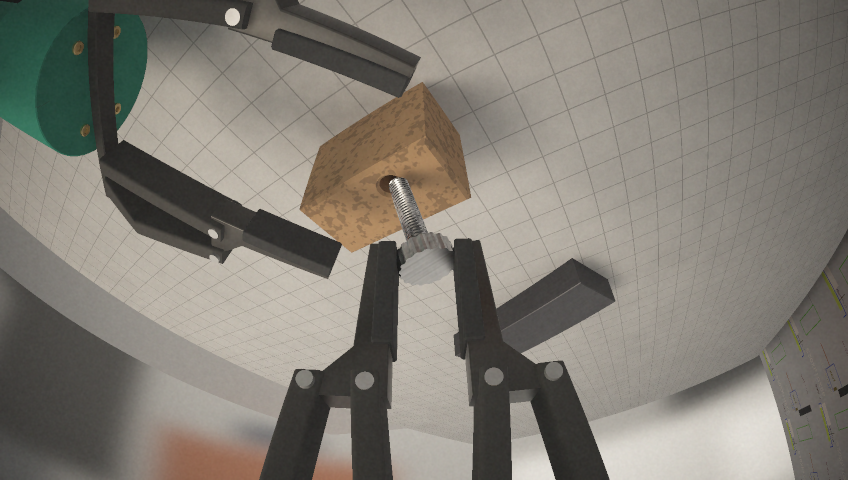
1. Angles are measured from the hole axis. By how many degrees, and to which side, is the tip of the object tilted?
15° to the left

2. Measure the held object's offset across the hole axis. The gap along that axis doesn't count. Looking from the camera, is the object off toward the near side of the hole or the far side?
Near side

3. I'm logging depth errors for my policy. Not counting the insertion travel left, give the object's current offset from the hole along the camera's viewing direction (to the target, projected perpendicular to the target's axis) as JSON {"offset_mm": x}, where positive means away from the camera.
{"offset_mm": -4.4}

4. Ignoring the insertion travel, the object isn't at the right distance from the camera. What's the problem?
It's too close to the camera.

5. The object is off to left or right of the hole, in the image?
Right
